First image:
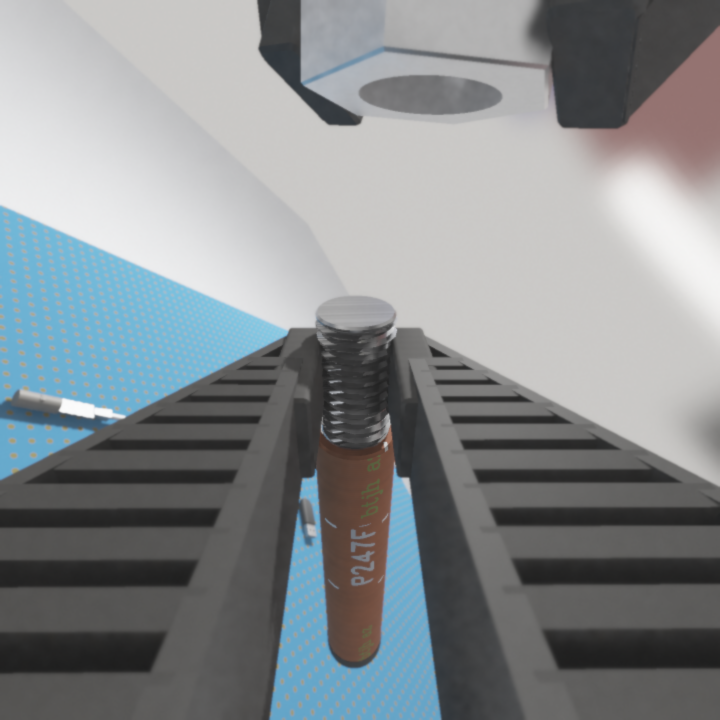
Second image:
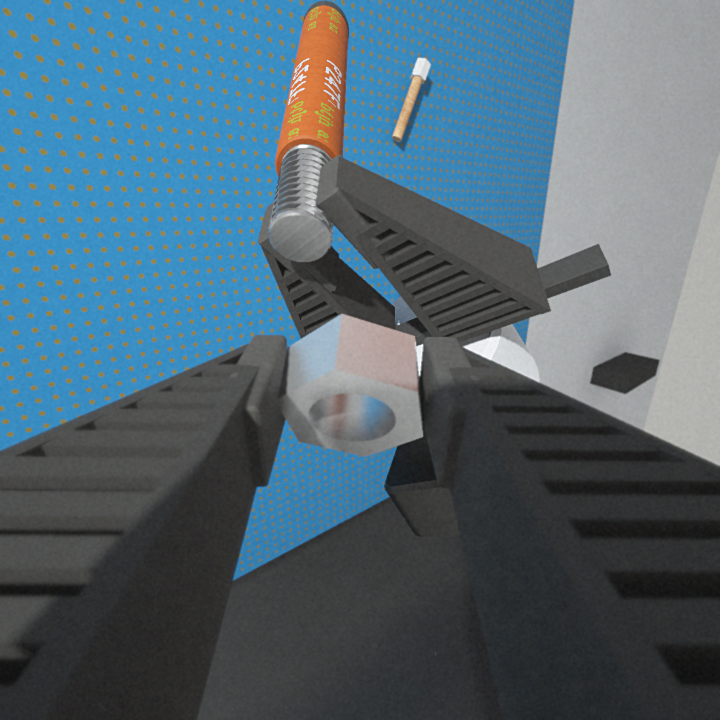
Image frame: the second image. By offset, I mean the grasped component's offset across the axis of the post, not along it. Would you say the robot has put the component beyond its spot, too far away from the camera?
Yes

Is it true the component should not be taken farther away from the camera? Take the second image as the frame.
Yes

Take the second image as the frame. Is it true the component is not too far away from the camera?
No

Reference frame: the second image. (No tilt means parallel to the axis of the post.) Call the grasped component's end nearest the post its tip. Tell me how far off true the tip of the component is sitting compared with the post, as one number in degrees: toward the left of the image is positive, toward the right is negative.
-4°

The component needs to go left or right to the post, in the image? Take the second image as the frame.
Left

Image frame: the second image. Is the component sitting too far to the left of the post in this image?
No

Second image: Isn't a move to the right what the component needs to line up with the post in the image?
No

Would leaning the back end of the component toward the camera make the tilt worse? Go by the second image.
Yes

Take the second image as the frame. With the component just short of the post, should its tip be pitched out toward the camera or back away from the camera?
Out toward the camera
